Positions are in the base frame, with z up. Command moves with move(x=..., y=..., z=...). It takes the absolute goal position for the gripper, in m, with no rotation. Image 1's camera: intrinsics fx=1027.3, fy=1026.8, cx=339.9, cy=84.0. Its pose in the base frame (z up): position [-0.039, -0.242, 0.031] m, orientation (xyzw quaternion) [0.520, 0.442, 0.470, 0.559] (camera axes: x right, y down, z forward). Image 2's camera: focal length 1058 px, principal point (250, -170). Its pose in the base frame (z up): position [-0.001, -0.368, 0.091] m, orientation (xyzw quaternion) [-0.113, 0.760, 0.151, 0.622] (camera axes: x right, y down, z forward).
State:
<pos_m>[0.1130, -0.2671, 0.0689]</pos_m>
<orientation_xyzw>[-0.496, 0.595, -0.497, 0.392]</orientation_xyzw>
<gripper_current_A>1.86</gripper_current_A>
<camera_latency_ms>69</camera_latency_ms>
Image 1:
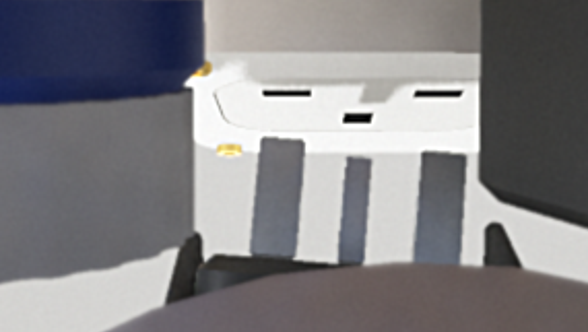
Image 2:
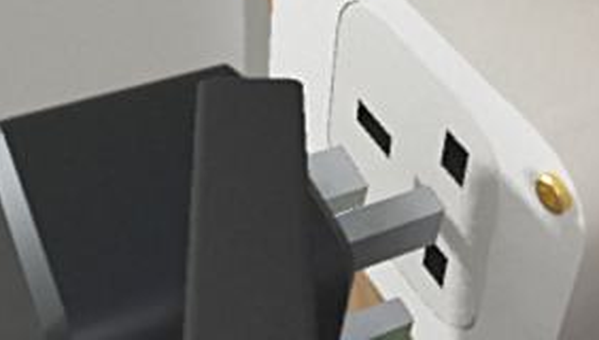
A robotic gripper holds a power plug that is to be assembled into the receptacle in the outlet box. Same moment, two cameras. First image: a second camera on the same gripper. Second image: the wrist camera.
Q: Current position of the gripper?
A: [0.1130, -0.2671, 0.0689]

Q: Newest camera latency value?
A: 69 ms
